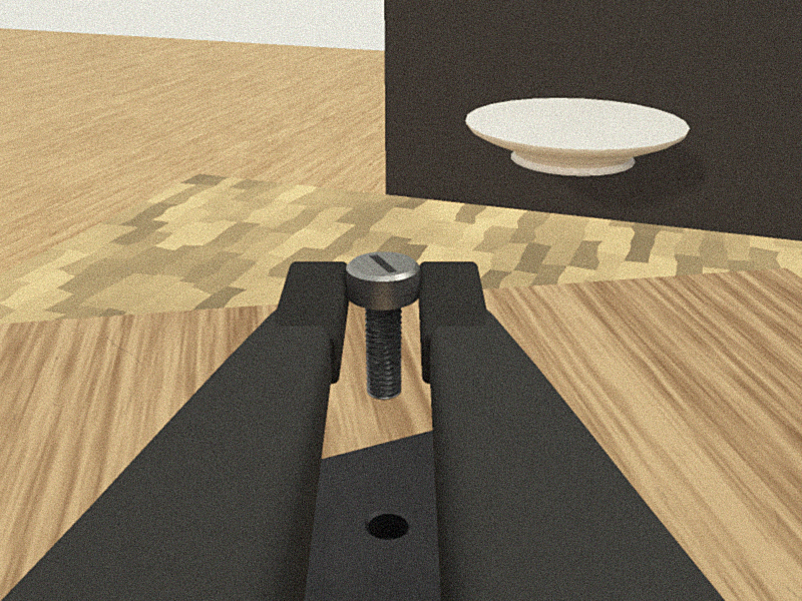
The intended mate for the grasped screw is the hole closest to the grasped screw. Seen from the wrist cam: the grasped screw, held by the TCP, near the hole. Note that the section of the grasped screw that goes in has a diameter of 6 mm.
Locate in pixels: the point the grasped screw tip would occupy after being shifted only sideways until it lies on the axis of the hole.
[387, 392]
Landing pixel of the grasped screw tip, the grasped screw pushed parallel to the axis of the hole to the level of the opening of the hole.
[385, 523]
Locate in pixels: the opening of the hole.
[388, 524]
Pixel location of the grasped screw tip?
[384, 391]
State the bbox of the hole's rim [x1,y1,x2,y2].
[367, 511, 408, 537]
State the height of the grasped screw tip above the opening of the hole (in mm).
27.1
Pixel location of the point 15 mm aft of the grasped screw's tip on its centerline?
[383, 309]
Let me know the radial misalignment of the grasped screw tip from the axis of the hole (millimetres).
0.6
